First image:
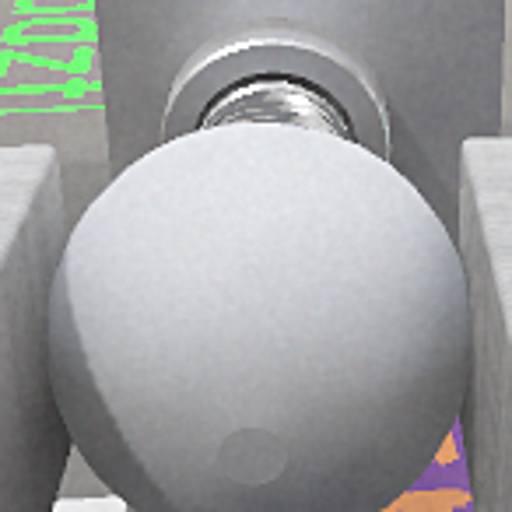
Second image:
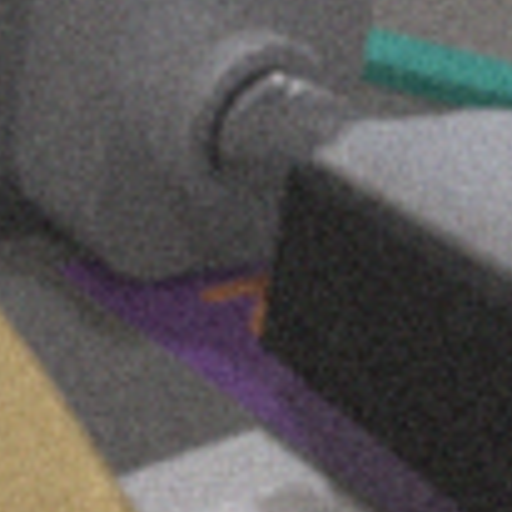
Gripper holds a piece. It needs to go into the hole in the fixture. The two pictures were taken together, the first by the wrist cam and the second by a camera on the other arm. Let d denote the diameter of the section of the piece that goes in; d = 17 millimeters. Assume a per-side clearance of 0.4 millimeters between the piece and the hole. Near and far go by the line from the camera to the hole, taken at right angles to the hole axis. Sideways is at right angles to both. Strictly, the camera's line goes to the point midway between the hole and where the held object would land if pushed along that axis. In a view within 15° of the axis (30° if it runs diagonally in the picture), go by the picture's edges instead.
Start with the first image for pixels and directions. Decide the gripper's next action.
It's lined up and straight, so push it straight in.
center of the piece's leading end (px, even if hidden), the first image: (274,153)
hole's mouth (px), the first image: (274,151)
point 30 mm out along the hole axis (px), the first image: (262,285)
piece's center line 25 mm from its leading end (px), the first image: (266,262)
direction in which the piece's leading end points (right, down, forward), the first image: [-0.02, -0.43, 0.90]
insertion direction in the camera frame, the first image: [-0.01, -0.43, 0.90]
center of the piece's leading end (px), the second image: (267,131)
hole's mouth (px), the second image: (260,129)
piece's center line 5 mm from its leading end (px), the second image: (293,146)
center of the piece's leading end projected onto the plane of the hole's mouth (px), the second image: (260,127)
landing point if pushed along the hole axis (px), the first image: (274,149)
